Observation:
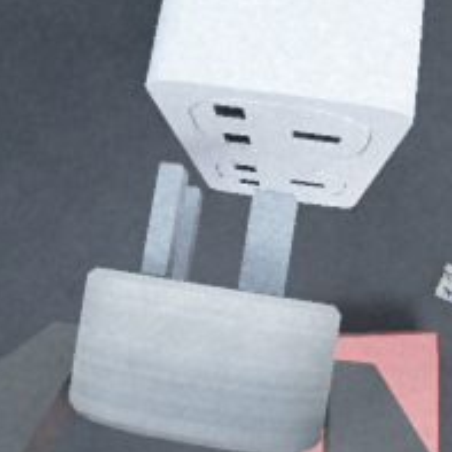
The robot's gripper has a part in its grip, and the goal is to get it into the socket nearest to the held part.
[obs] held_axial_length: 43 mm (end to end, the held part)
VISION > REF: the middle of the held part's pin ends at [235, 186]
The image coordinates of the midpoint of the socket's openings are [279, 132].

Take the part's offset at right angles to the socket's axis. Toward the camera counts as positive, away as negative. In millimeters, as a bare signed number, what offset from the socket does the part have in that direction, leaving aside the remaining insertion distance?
13
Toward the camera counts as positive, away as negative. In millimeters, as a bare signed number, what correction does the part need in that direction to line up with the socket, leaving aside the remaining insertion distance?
-13
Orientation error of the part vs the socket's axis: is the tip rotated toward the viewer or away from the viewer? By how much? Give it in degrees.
0°
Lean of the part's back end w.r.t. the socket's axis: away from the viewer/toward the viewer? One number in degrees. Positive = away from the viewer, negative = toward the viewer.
0
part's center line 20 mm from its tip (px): [217, 295]
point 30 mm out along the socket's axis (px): [258, 279]
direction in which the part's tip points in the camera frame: [0.15, -0.98, 0.16]
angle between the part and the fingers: 61°
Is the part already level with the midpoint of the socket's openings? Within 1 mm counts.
no
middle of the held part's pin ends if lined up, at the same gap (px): [269, 201]
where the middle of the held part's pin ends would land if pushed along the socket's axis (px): [247, 110]
